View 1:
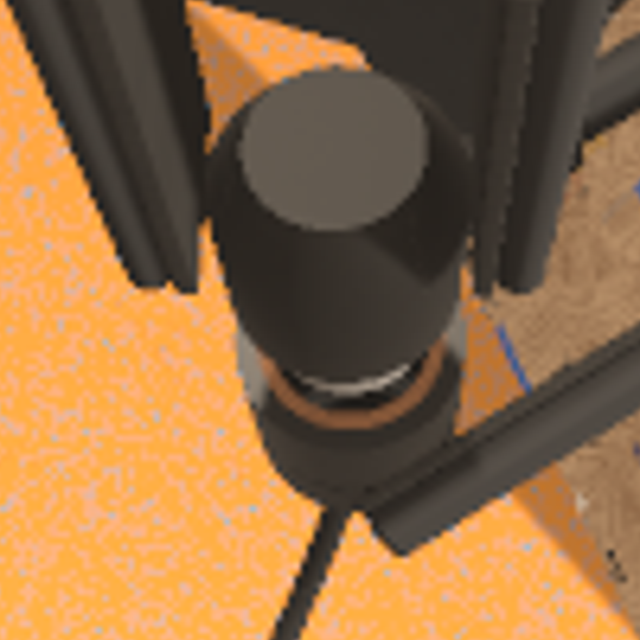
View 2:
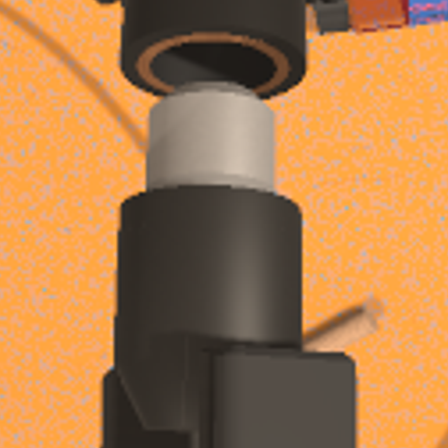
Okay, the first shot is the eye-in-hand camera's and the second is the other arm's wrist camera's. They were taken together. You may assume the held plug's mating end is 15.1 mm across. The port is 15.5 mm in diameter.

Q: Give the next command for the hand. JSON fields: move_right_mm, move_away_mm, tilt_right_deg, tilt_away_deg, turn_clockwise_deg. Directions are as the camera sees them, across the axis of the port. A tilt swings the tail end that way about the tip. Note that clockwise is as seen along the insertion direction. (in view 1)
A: {"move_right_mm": 0.0, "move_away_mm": 0.0, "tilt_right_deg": 0, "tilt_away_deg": 0, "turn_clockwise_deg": 0}
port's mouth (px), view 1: [350, 339]
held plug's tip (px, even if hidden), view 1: [349, 325]
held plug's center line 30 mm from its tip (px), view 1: [338, 194]
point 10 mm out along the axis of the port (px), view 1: [347, 303]
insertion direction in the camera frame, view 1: [-0.02, 0.19, 0.98]
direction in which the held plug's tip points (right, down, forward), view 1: [-0.02, 0.19, 0.98]
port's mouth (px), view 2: [213, 68]
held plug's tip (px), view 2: [212, 99]
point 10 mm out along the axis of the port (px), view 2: [211, 146]
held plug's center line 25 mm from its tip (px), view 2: [208, 307]
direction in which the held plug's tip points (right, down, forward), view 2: [0.00, -0.94, 0.34]
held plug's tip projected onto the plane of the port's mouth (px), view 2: [213, 68]
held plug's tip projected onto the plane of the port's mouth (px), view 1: [350, 339]
